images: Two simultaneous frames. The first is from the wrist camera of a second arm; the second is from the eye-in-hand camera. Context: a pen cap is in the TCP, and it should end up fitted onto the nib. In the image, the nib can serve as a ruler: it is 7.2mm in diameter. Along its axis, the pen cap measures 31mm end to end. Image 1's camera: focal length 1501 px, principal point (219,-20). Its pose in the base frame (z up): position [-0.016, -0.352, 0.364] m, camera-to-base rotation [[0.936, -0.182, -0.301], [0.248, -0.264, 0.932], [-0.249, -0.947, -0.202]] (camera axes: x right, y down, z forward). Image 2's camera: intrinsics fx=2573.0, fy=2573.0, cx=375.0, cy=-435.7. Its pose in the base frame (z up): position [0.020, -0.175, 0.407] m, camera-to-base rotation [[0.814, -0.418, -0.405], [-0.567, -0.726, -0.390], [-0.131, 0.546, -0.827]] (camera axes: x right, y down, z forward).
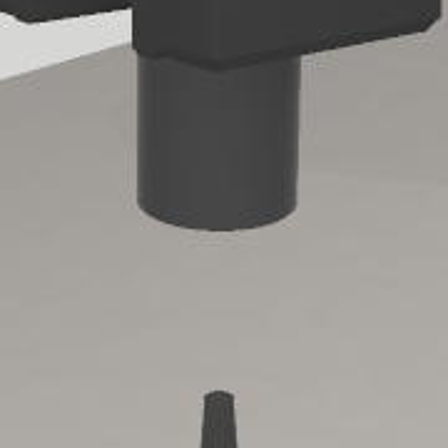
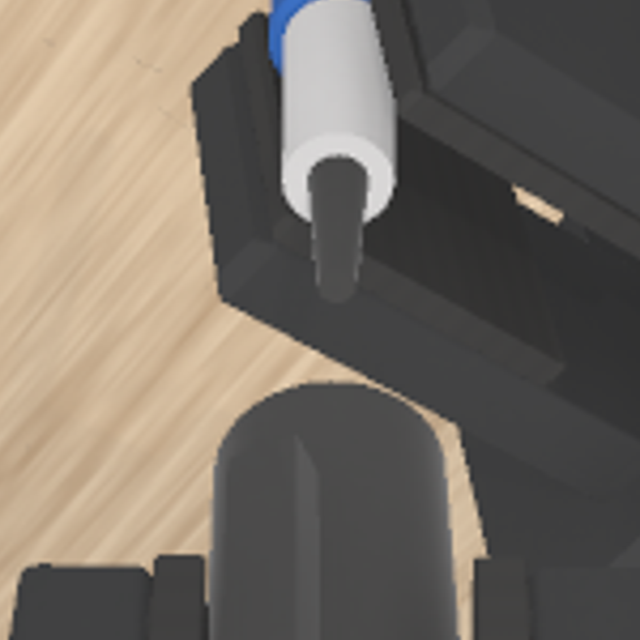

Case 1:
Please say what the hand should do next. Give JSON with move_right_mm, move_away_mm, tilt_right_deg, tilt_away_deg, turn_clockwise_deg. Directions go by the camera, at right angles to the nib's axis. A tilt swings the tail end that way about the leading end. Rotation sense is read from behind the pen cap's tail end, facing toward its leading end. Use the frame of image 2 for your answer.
{"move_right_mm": 0.2, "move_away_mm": 0.0, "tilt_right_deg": -1, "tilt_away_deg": 0, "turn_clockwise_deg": 0}
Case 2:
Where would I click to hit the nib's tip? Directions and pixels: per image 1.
(219,397)
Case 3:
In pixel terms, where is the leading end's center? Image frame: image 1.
(216,204)
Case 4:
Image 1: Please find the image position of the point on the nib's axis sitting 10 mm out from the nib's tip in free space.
(219,267)
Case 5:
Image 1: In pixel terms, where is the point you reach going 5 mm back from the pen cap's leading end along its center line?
(218,137)
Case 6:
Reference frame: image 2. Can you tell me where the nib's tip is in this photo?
(336,286)
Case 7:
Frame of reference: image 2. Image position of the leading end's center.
(330,472)
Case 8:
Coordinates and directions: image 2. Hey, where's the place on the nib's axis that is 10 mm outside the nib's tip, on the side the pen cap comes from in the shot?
(335,407)
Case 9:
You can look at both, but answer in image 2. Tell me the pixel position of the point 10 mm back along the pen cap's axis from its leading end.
(333,622)
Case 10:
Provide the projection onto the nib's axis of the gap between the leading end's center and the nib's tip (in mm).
15 mm
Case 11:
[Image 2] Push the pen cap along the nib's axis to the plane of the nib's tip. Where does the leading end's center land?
(333,286)
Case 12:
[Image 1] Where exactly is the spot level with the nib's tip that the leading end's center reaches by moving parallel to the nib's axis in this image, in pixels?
(216,396)
